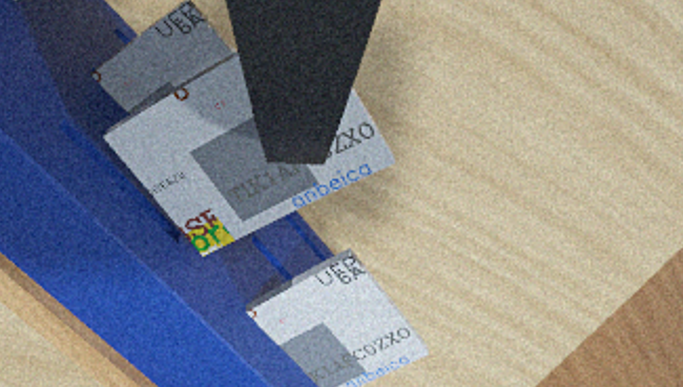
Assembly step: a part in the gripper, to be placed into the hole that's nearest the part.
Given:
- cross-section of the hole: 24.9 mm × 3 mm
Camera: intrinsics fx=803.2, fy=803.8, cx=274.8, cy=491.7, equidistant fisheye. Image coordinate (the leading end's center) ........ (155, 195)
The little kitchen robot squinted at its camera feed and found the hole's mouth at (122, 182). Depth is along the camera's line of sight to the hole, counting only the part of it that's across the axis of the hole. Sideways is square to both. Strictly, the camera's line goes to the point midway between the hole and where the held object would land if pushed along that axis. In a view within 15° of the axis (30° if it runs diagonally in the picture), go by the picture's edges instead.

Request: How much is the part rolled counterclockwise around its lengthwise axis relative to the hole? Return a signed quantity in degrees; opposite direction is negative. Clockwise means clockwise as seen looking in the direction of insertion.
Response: -1

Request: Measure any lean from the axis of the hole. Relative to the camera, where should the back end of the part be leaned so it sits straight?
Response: Toward the camera

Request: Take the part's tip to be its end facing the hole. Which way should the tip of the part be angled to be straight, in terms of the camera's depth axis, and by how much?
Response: Away from the camera, 2°

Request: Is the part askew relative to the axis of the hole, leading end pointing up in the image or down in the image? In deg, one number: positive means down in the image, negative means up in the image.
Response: -5

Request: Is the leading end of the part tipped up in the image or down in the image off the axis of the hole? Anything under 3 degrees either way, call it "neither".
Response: Up

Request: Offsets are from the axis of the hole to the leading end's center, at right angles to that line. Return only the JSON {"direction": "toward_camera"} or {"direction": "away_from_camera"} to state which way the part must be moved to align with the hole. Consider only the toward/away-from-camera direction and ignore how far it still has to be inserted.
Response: {"direction": "toward_camera"}

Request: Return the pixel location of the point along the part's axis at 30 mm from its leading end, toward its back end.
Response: (340, 96)

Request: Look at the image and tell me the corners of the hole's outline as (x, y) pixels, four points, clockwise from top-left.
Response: (64, 118), (180, 232), (178, 244), (58, 128)

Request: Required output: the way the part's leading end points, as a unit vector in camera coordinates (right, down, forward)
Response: [-0.85, 0.30, 0.43]

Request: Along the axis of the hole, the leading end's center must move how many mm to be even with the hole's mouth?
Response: 2 mm

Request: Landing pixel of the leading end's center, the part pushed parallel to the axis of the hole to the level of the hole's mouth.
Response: (144, 203)

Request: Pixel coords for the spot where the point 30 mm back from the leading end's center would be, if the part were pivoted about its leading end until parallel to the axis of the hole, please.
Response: (329, 81)
